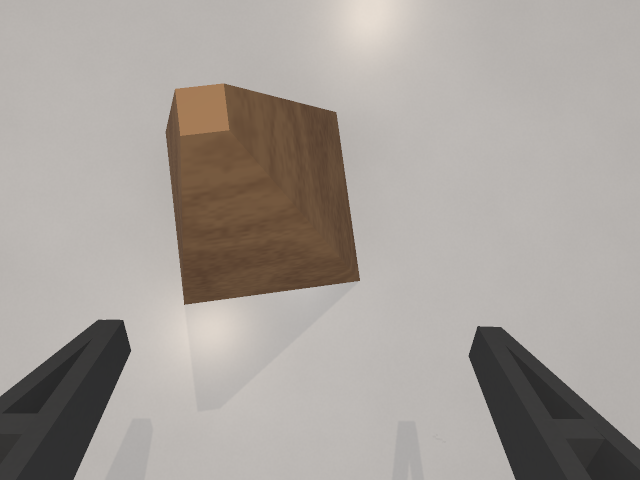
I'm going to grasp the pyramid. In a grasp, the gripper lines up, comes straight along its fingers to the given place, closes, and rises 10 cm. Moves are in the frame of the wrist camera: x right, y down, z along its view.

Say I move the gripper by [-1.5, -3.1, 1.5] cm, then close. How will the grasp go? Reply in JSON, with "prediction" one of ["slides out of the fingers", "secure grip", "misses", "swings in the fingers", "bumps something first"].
{"prediction": "secure grip"}

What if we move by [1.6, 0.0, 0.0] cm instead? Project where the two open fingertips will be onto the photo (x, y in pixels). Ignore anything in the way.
[205, 335] and [548, 341]

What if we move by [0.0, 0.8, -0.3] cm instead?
[121, 378] and [477, 382]

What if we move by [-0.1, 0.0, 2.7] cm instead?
[168, 312] and [432, 317]

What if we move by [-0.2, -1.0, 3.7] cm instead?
[179, 271] and [421, 276]

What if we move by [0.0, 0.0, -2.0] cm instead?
[67, 365] and [518, 371]
